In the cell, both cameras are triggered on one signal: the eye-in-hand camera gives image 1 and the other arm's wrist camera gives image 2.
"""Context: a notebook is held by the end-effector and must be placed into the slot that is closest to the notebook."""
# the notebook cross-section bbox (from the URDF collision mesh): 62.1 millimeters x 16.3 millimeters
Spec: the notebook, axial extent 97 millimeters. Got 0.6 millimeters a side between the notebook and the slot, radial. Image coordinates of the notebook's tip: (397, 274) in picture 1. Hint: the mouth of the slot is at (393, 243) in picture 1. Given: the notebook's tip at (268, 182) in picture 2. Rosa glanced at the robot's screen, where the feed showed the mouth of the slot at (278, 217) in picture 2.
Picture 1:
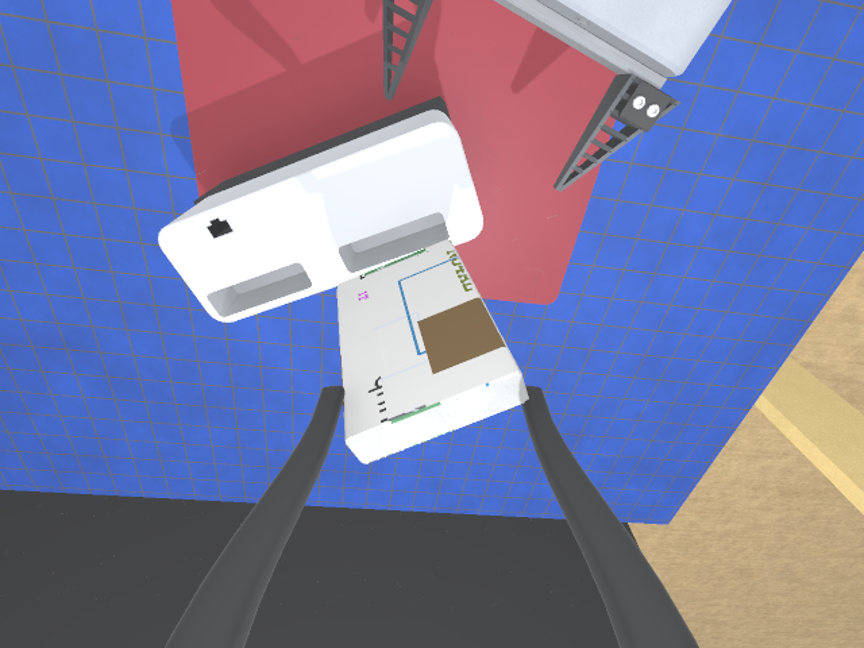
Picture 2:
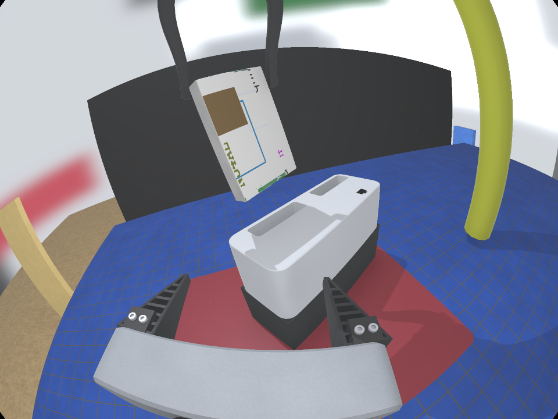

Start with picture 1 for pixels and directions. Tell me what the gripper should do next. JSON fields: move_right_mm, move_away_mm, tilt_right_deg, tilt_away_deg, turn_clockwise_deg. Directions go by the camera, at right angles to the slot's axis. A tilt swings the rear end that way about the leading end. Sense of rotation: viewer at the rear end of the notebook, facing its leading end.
{"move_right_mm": -3.3, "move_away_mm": -3.0, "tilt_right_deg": -10, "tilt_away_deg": -5, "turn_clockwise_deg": 0}
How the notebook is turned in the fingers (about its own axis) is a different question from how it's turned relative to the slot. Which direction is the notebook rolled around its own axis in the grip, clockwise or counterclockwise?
Counterclockwise
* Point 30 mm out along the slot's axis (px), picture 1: (392, 265)
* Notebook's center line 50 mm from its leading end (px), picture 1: (414, 334)
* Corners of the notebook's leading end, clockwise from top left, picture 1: (335, 285), (449, 238), (458, 263), (349, 307)
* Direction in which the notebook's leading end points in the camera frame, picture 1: [-0.20, -0.60, 0.78]
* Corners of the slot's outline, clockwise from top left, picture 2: (246, 230), (294, 201), (307, 205), (258, 237)
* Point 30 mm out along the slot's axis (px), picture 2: (273, 187)
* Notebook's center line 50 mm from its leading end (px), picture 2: (247, 127)
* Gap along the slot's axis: 33.8 mm
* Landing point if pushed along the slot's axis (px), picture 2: (274, 216)
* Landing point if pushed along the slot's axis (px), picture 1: (399, 249)
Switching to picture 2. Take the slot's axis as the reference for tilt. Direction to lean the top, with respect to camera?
Toward the camera.
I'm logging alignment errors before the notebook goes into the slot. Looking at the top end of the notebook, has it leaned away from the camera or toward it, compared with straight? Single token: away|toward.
away
